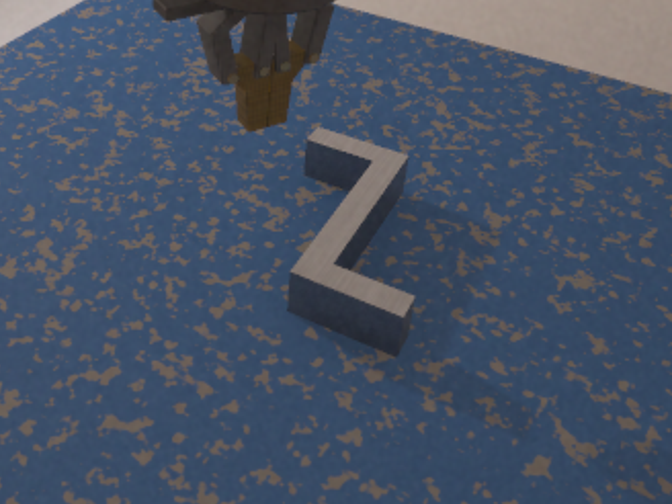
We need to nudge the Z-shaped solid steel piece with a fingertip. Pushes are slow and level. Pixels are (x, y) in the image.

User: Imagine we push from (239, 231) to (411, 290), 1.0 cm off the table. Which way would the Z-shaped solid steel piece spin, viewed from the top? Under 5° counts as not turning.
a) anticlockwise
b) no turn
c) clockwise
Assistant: a
